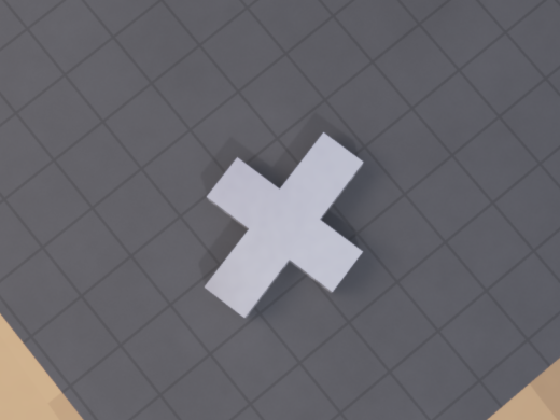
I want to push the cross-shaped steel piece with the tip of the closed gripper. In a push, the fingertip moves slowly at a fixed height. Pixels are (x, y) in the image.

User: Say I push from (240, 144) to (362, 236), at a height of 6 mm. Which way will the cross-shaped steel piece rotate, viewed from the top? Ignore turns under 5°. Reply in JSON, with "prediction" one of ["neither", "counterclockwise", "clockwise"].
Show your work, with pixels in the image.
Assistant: In the image, it goes mostly right.
The center of mass is at (284, 225).
The push's line passes above the center of mass.
Pushing right, above the center of mass, turns it clockwise.
Answer: {"prediction": "clockwise"}
